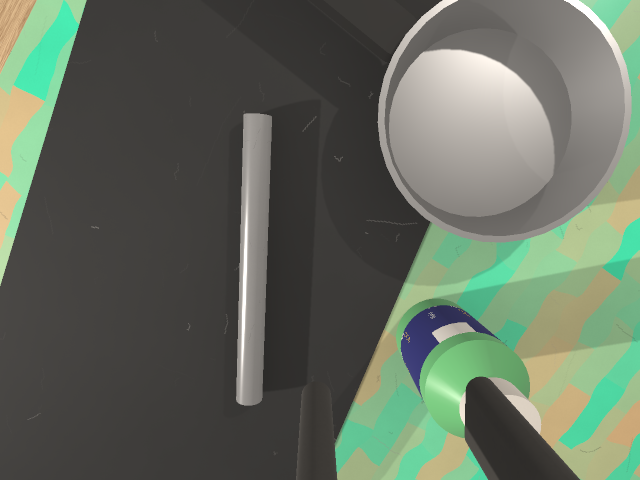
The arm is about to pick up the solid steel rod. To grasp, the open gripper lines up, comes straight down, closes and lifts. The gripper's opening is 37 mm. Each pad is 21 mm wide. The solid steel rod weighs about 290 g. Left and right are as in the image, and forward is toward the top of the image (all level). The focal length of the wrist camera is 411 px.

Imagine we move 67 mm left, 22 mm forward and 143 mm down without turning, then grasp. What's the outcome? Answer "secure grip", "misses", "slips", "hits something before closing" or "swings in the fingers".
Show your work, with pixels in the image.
Open fingertips: (213, 253) and (273, 252)
Their height above the table: 5 mm
Way in: clear.
The fingers overlap it by 11 mm from their tips.
Width at the pads: 16 mm
Once gripped, the pads press on it head-on.
Weight: about 290 g
Center of mass: (253, 263), 6 mm horizontally from the middle of where it's gripped
The pads can hold that.
Answer: secure grip
